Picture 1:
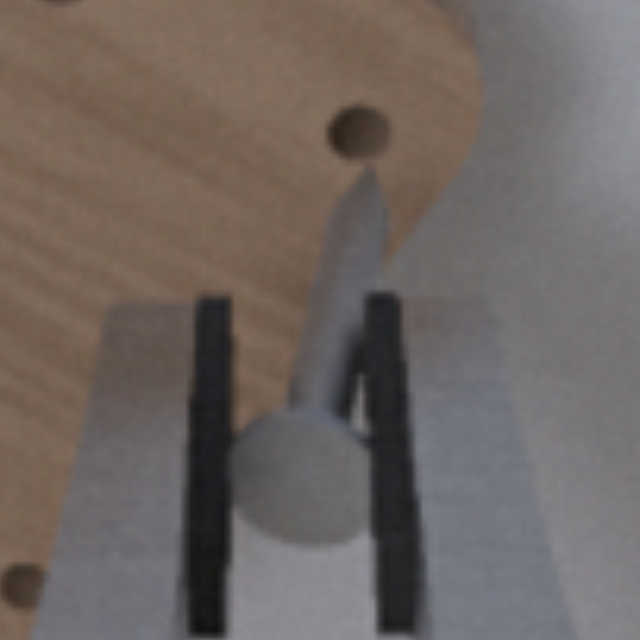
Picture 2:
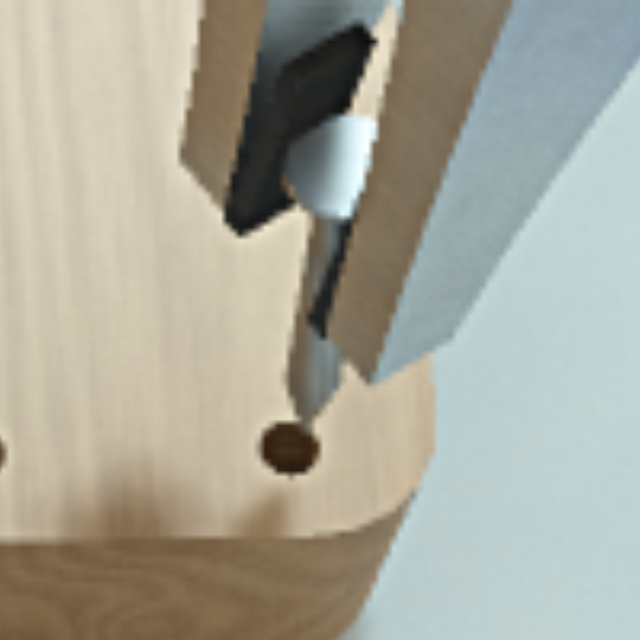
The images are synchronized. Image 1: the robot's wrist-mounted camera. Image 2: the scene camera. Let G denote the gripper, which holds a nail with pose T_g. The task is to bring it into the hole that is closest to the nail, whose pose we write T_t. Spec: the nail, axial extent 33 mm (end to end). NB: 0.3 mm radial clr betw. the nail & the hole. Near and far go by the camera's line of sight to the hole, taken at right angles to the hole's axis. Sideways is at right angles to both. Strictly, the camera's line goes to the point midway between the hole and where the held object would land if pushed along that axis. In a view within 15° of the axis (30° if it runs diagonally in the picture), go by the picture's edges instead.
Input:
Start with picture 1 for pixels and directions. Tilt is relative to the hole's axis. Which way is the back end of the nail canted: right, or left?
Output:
It's canted left.
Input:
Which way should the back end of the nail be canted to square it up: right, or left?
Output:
It should be canted right.
